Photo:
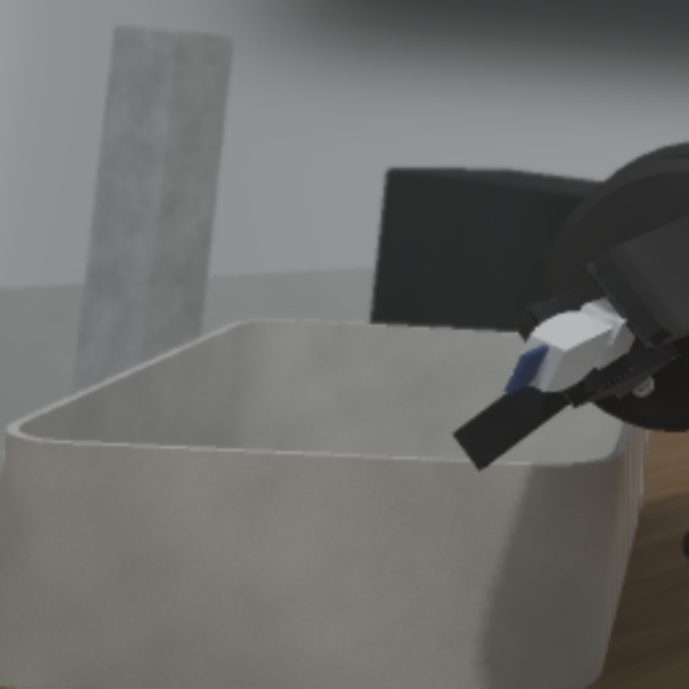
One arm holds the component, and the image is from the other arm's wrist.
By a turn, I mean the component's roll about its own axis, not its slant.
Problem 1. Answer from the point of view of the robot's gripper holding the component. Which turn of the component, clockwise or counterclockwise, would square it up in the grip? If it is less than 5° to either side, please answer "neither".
counterclockwise
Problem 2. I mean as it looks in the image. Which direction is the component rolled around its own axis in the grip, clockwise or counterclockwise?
counterclockwise
